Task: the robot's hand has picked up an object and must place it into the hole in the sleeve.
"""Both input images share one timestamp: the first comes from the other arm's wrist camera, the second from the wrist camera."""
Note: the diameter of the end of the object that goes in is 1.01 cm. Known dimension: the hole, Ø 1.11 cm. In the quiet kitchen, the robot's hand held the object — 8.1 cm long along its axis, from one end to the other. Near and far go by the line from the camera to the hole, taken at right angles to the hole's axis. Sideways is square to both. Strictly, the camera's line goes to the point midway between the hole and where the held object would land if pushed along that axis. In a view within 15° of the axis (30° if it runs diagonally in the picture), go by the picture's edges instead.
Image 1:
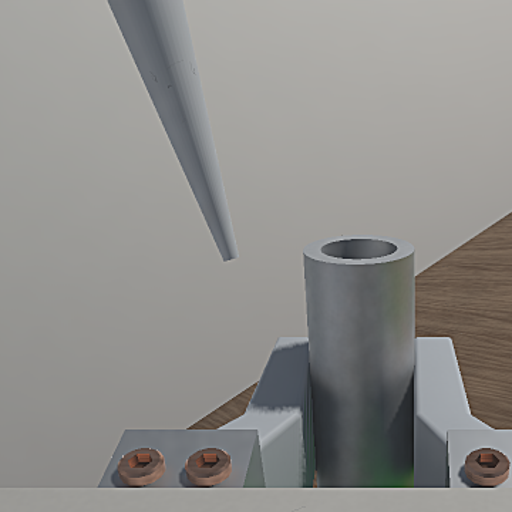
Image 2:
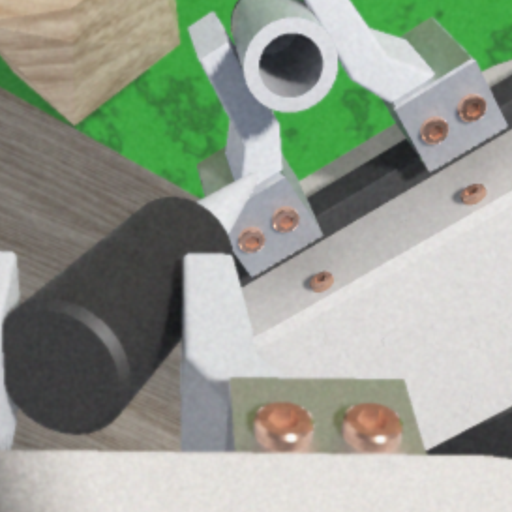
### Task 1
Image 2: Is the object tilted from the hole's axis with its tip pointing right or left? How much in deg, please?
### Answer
right, 18°
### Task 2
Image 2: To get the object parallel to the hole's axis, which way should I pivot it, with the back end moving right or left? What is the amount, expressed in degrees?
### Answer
right, 18°
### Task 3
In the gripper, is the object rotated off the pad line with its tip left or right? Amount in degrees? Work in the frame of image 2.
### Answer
right, 20°
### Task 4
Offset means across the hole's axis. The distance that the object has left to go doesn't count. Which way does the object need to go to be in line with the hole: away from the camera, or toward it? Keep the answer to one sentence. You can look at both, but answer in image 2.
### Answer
It needs to go toward the camera.
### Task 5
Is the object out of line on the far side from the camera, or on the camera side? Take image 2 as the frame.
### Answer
On the far side from the camera, 15.8 mm.
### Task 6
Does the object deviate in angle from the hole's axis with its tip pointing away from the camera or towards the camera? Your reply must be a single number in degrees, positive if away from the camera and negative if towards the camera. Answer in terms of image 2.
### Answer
+8
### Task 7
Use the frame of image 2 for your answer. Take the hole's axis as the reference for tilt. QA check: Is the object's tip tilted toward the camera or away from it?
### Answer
The tip is tilted 8° away from the camera.
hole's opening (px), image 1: (359, 248)
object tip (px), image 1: (231, 259)
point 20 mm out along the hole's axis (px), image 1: (354, 102)
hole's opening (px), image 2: (290, 65)
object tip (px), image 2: (253, 177)
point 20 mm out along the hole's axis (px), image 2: (304, 92)
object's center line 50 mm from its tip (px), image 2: (154, 276)
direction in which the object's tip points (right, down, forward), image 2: [0.34, -0.38, 0.86]
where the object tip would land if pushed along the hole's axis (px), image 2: (252, 174)
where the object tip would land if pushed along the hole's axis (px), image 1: (233, 275)
